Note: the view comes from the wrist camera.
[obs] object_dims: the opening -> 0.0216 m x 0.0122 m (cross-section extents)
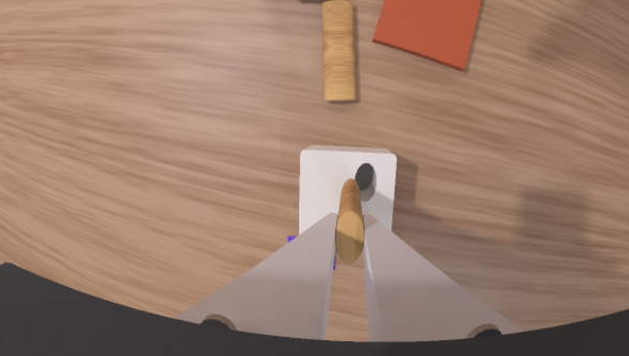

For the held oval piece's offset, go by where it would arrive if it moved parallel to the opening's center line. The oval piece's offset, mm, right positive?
-8.2 mm

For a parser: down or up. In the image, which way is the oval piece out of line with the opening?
down

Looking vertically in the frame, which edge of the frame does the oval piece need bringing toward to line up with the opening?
The top edge

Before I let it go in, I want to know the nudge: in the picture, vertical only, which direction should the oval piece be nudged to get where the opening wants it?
Up
